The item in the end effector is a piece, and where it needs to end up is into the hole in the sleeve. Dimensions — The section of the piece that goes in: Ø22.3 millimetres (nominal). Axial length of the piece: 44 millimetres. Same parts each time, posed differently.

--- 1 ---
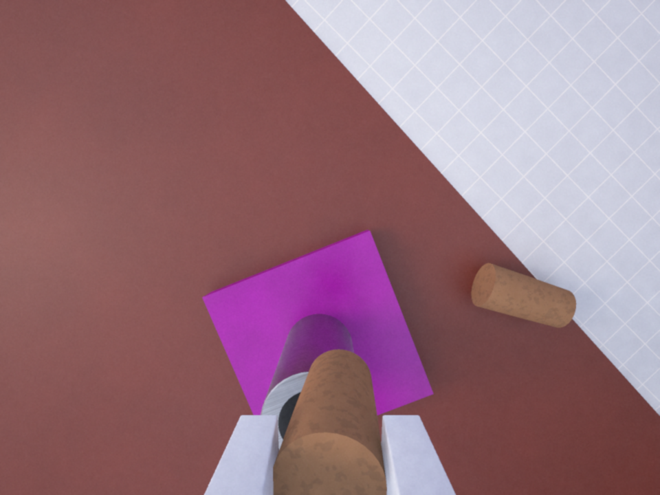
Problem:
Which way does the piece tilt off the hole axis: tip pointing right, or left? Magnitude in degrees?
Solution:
5° right
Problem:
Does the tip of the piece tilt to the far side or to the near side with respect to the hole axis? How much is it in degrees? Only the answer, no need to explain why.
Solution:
2° to the near side
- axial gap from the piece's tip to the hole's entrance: 1.1 mm

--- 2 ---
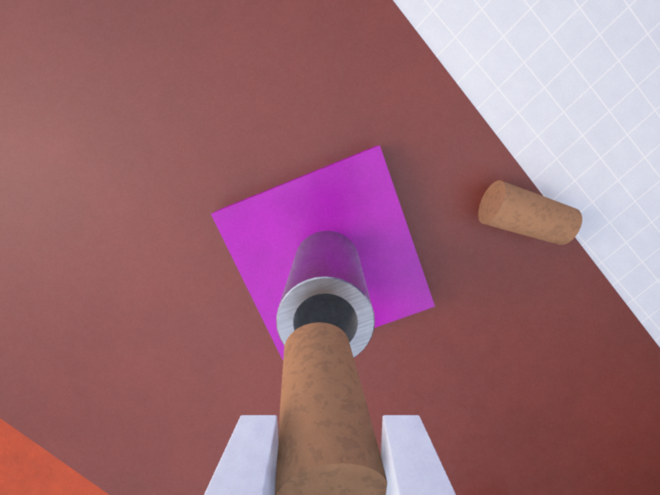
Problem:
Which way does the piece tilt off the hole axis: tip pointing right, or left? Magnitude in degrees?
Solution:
7° left
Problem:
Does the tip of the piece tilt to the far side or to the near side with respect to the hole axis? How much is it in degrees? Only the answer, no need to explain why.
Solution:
11° to the near side
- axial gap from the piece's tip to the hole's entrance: 15.0 mm
